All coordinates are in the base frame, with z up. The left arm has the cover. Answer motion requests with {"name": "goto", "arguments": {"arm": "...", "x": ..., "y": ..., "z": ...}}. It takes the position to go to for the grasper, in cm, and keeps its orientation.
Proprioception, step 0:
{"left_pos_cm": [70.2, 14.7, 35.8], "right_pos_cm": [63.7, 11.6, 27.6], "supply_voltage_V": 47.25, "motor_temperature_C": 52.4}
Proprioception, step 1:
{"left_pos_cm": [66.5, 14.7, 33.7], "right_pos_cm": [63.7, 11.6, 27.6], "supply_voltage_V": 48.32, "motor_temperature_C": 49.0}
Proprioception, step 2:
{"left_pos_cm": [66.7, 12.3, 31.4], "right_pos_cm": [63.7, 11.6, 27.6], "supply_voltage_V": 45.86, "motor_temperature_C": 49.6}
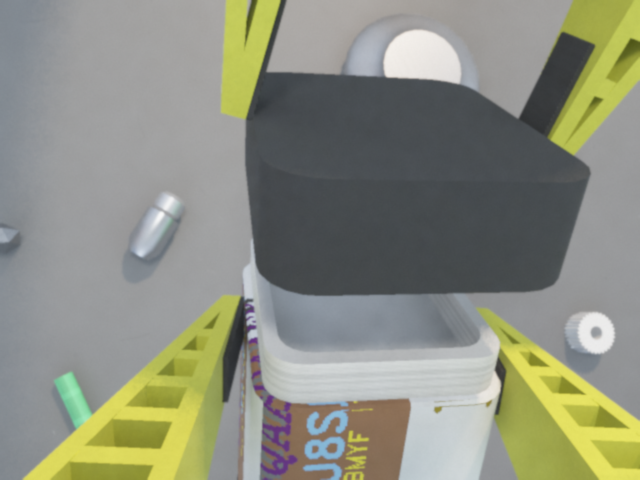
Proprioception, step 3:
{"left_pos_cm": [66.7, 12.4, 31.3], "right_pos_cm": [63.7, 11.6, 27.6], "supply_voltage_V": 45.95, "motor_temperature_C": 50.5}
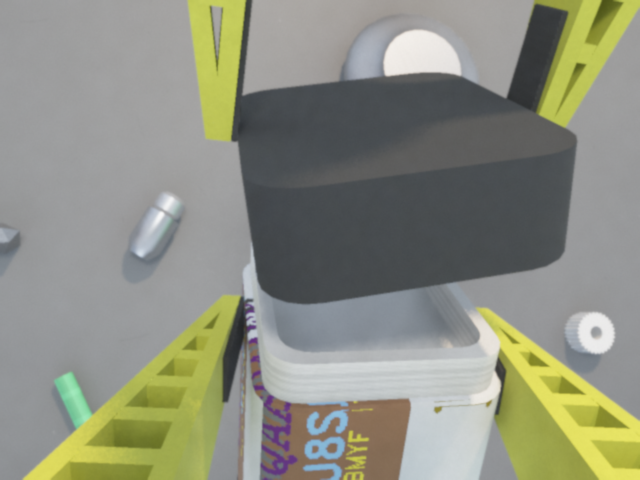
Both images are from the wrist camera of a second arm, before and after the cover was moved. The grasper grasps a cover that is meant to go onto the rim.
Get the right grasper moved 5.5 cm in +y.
{"name": "goto", "arguments": {"arm": "right", "x": 63.7, "y": 17.1, "z": 27.6}}
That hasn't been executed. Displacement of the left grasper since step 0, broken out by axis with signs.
[-3.5, -2.3, -4.5]
